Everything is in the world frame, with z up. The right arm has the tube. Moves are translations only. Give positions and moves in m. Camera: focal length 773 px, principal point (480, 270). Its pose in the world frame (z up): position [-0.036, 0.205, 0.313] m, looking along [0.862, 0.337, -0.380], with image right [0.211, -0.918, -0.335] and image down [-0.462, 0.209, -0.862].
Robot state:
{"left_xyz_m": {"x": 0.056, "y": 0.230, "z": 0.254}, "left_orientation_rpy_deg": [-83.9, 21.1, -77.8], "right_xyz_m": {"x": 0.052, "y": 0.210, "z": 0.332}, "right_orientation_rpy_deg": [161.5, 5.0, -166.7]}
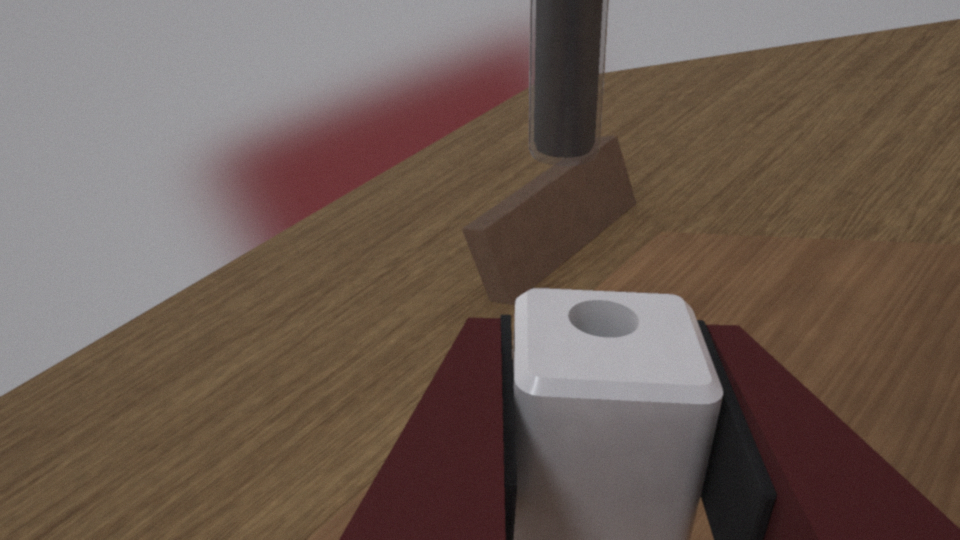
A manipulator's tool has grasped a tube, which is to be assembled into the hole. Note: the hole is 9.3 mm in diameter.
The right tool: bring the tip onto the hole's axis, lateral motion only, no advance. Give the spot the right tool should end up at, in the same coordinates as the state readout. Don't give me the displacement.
{"x": 0.051, "y": 0.203, "z": 0.329}
